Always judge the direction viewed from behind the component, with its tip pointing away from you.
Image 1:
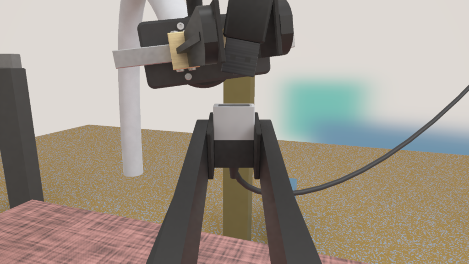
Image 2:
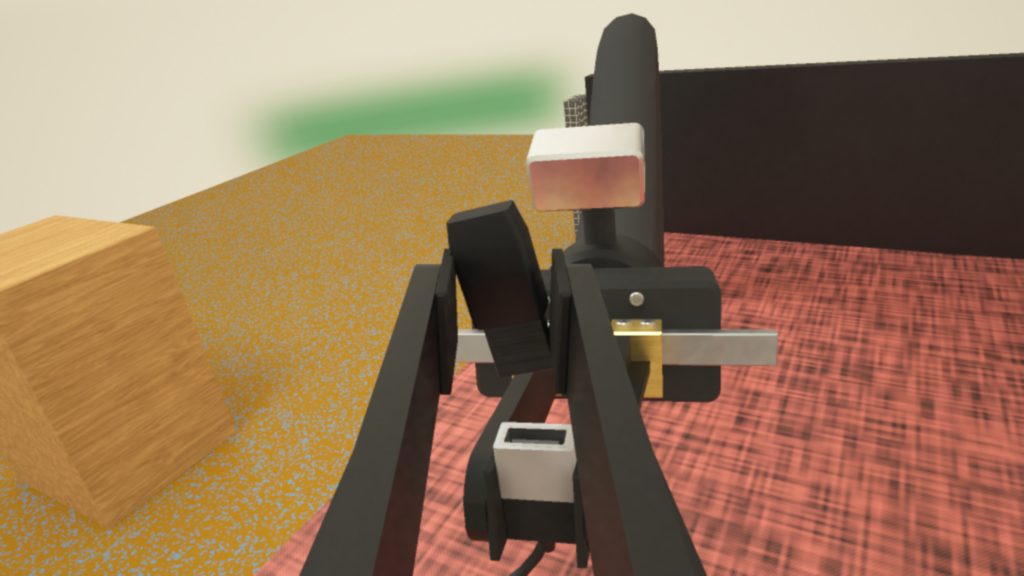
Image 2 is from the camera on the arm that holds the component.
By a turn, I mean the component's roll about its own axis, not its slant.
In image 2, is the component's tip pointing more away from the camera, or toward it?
Away
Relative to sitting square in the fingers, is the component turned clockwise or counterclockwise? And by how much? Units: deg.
Clockwise, 11°
